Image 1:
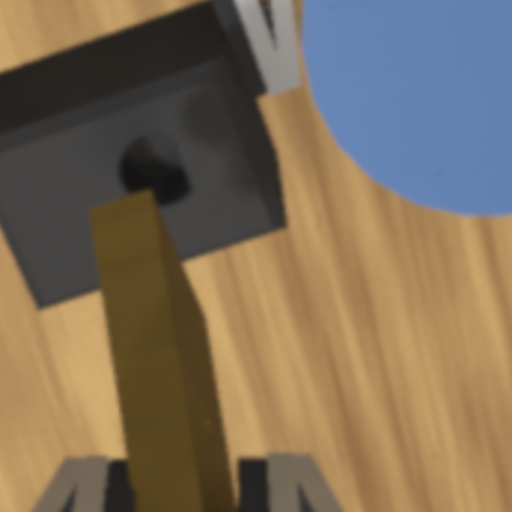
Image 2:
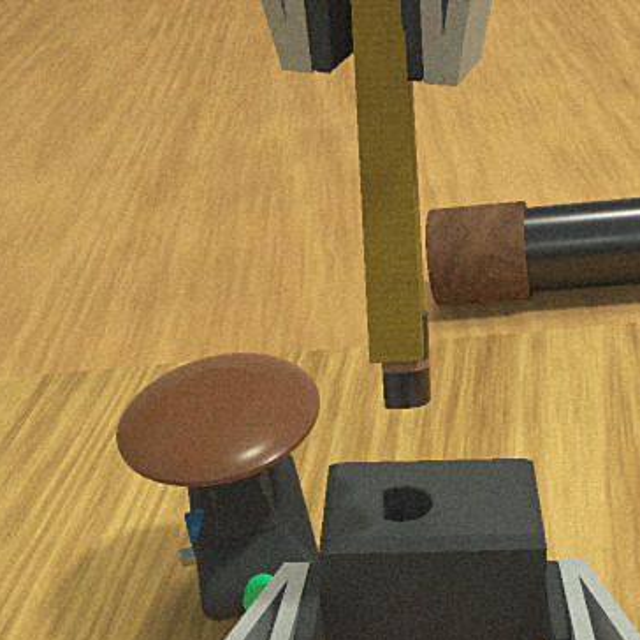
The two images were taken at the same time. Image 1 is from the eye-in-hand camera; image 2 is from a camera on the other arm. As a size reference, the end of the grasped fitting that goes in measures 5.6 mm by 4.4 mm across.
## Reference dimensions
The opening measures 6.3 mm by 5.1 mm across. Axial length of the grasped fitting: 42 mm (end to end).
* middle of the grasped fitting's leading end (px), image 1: (141, 219)
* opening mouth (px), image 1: (159, 171)
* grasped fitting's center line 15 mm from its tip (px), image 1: (163, 353)
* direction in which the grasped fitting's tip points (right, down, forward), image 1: [-0.14, -0.68, 0.72]
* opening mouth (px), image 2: (401, 502)
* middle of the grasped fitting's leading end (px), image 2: (402, 401)
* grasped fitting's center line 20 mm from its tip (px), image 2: (390, 183)
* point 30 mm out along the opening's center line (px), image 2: (389, 221)
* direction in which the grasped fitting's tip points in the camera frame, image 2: [0.04, 0.93, 0.35]
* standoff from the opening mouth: 13 mm
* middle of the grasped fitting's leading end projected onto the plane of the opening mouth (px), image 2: (407, 515)
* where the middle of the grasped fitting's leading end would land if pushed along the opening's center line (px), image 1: (142, 149)
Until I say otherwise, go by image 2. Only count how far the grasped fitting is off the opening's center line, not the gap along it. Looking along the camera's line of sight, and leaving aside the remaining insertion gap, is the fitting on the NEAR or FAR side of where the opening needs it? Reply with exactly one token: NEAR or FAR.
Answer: NEAR
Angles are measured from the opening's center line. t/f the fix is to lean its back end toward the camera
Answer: true
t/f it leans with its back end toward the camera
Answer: false
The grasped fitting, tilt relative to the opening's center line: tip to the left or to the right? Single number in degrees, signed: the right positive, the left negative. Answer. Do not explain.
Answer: 1
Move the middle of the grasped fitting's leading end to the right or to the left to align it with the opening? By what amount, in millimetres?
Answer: 1 mm left
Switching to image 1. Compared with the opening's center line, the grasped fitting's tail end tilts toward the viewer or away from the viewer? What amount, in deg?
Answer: 13 deg away
